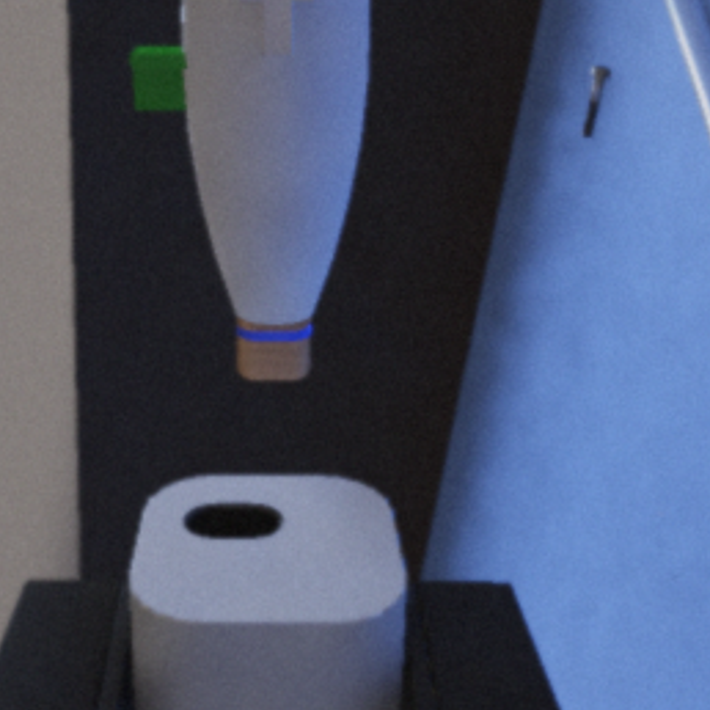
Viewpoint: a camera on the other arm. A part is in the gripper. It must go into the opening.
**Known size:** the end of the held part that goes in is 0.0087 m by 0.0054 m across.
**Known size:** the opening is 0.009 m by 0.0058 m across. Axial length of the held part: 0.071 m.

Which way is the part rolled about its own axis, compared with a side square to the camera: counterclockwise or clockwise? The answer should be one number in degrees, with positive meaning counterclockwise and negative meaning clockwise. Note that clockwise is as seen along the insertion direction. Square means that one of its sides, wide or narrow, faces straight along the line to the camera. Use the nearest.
1

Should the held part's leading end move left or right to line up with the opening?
left

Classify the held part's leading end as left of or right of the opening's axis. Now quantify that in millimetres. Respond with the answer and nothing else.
4.3 mm right

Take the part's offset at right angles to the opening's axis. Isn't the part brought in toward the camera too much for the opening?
No

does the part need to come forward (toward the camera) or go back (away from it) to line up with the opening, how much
forward, 28.1 mm

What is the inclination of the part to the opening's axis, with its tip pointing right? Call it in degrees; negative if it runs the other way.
0

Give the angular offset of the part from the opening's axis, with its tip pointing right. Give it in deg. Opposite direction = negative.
0

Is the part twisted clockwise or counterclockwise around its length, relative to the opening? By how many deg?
1° counterclockwise

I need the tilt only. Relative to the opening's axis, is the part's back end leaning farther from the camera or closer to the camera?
closer

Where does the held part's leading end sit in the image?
[273, 371]

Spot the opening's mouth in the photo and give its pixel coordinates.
[233, 520]

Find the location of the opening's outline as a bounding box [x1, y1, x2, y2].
[187, 505, 279, 536]

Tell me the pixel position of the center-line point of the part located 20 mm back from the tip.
[274, 213]

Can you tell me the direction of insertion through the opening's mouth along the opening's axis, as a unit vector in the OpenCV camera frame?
[0.00, 0.97, 0.26]

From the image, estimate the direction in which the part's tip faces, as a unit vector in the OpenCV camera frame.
[0.00, 0.96, 0.29]

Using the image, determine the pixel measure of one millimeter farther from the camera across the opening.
5.4

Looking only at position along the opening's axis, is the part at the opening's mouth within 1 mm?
no

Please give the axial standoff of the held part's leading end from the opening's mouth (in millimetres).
3.8
